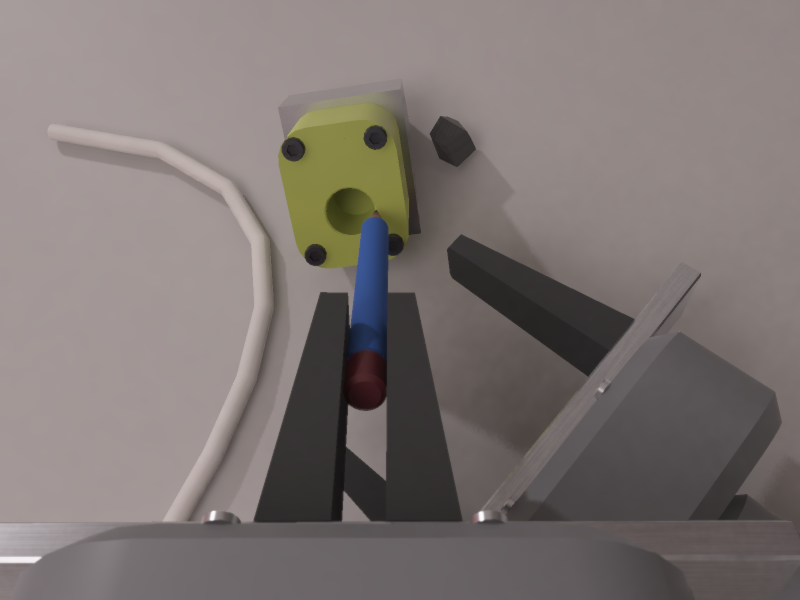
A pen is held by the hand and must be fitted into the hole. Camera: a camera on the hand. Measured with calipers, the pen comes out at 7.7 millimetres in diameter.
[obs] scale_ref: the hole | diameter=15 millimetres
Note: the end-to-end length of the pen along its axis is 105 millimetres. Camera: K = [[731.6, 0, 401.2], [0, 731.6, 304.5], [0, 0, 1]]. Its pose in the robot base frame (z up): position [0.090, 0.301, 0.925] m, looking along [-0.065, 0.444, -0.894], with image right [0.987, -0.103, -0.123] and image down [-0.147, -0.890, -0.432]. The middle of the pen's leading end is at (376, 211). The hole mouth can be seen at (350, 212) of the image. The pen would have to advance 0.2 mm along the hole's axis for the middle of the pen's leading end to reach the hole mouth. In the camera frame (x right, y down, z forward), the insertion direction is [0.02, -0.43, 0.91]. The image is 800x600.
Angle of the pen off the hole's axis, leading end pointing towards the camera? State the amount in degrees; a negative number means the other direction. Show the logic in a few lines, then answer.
If it were straight, the pen would be seen about 18° from end-on
It's seen about 18° from end-on
Its rear end leans 18 - 18 = 0°
=> 0
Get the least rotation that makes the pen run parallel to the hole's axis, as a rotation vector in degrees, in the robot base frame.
[0, -1, -1]
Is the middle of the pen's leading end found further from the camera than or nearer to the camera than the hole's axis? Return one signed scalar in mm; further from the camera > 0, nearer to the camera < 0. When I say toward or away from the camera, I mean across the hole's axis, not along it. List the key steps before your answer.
Leading end at (376, 211), hole at (350, 212)
Gap along the axis ≈ 0.2 mm
Pushed straight in, it lands at (376, 210)
Its miss has a component of 6.7 px nearer to the camera
Scale that way ≈ 3.14 px/mm
Offset = 6.7 / 3.14 = 2.1 mm
=> -2.1
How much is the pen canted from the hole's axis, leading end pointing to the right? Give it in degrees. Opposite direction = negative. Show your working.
Leading end at (376, 211)
50 mm back along its center line: (372, 274)
If it were straight, that would be at (366, 274)
The difference has a component of 5.7 px to the right
At about 4.13 px/mm, that's 5.7 / 4.13 = 1.4 mm
Its rear end leans asin(1.4 / 50) = 2° that way, so its leading end points to the left
=> -2
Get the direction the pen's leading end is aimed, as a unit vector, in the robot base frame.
[-0.01, 0.78, -0.63]
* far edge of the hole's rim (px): (346, 234)
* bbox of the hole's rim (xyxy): [326, 188, 374, 235]
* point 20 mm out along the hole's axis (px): (344, 234)
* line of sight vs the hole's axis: 19°
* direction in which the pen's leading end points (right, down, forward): [-0.01, -0.42, 0.91]
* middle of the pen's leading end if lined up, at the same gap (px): (350, 212)
